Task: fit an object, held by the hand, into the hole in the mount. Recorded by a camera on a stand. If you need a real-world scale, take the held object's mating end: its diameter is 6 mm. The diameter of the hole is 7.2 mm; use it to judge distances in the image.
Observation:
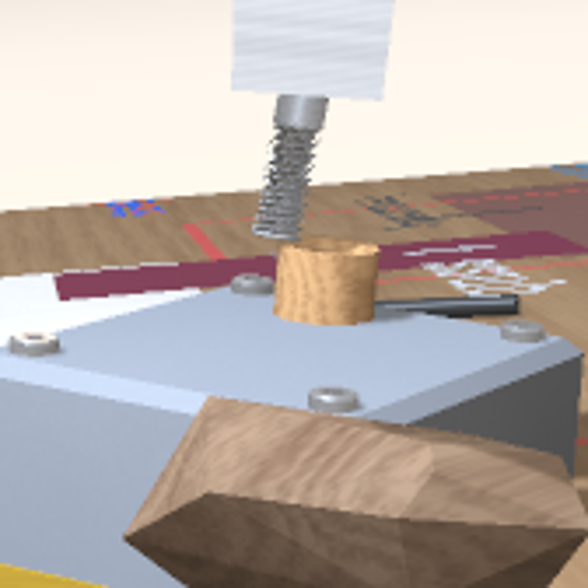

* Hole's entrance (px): (329, 246)
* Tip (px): (275, 237)
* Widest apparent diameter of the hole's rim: 63 px
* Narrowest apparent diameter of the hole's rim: 11 px
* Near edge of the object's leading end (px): (275, 238)
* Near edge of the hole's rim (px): (329, 251)
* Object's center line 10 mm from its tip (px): (292, 151)
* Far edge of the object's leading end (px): (275, 235)
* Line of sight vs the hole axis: 80°
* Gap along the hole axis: 0.6 mm
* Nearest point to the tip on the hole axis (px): (329, 241)
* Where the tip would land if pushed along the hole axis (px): (275, 242)
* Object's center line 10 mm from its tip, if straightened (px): (283, 150)
